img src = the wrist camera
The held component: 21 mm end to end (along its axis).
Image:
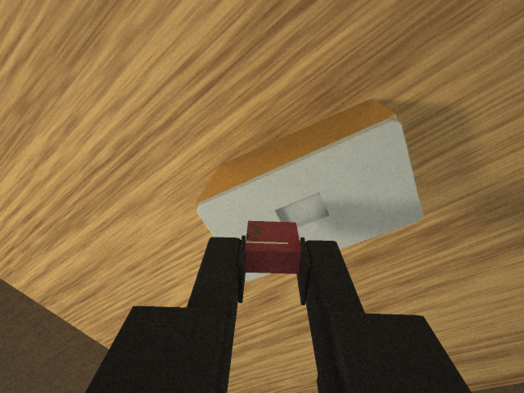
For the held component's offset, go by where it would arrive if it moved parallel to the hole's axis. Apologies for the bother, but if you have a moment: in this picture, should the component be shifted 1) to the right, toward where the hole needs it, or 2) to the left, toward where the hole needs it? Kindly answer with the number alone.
1
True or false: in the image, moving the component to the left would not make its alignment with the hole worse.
False
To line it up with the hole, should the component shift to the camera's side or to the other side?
the other side
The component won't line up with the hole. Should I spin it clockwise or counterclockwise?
Spin it 28° counterclockwise.
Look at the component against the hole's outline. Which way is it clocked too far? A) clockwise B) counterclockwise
A
